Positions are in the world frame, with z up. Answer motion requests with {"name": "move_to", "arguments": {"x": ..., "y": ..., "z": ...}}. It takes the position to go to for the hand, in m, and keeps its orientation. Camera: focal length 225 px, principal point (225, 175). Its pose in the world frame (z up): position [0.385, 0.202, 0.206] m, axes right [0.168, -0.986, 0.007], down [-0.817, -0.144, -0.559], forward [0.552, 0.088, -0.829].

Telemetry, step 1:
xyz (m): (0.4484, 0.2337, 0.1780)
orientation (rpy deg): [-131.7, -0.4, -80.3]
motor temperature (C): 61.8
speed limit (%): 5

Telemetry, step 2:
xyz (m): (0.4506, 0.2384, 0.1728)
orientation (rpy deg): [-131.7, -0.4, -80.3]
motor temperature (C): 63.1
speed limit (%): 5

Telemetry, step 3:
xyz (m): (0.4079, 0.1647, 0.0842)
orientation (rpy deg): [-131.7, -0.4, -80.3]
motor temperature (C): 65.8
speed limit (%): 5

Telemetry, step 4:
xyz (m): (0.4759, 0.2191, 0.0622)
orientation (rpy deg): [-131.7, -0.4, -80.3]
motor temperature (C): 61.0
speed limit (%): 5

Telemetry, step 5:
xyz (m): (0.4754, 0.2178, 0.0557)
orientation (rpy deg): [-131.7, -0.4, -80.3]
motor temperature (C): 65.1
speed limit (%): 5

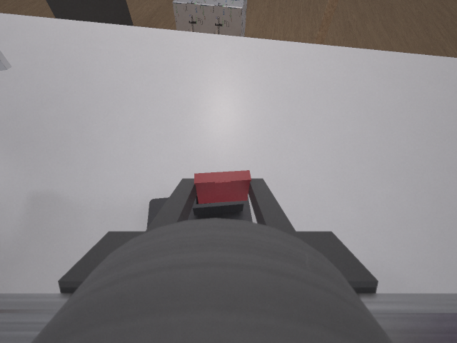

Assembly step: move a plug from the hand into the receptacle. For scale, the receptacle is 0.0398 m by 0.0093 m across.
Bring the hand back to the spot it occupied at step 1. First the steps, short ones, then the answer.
Now at (0.4754, 0.2178, 0.0557)
Move by (-0.0270, 0.0159, 0.1223)
x: 0.4754 - 0.0270 = 0.4484
y: 0.2178 + 0.0159 = 0.2337
z: 0.0557 + 0.1223 = 0.1780
=> {"name": "move_to", "arguments": {"x": 0.4484, "y": 0.2337, "z": 0.1780}}
